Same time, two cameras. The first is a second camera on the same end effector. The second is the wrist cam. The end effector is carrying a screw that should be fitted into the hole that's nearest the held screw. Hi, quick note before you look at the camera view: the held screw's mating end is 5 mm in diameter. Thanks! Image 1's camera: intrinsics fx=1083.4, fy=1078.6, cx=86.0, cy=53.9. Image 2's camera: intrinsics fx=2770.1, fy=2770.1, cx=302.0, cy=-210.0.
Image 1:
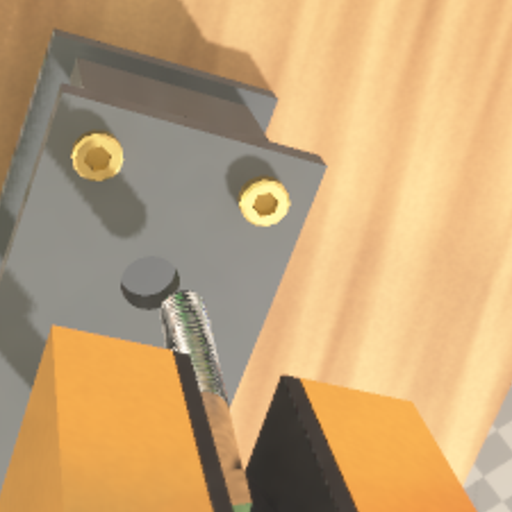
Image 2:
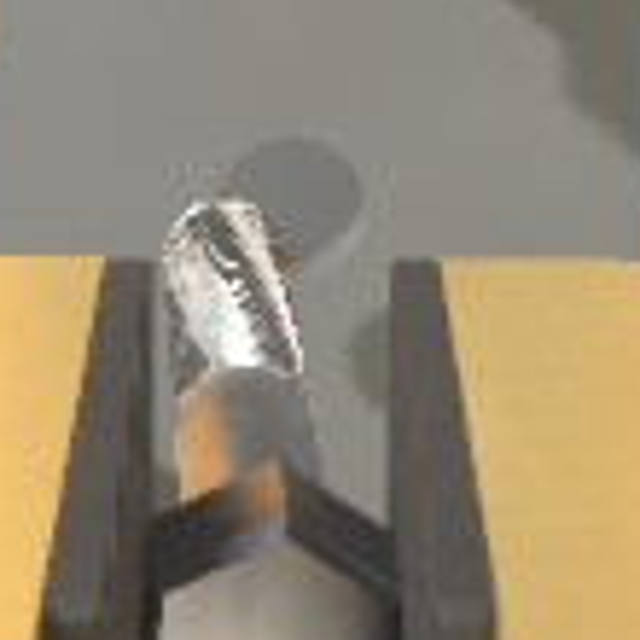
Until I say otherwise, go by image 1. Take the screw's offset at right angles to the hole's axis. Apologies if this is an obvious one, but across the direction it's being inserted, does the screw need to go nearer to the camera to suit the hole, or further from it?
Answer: nearer
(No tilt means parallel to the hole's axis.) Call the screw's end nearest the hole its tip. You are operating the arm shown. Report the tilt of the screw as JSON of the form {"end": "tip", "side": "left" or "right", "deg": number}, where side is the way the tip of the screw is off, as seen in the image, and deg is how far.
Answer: {"end": "tip", "side": "right", "deg": 3}
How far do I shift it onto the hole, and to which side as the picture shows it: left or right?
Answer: 3 mm to the left
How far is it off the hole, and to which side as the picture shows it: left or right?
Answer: 3 mm to the right
